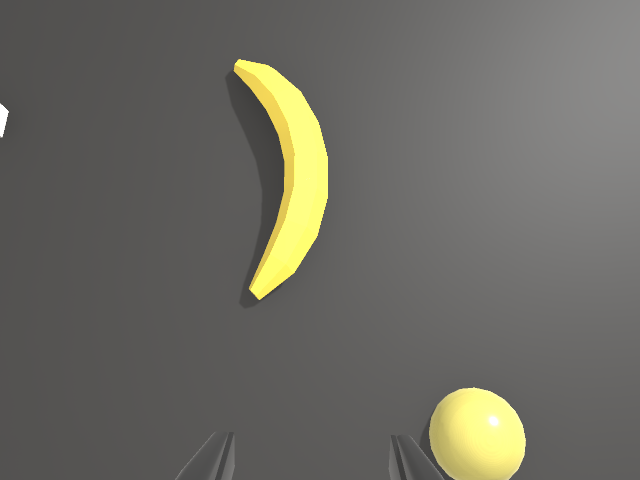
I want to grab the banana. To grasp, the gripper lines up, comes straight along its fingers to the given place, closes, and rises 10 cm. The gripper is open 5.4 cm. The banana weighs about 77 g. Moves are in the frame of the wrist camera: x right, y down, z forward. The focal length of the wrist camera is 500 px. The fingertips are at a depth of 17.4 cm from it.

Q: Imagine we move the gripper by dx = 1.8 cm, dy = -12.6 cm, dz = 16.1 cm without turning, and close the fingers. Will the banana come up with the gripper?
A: No
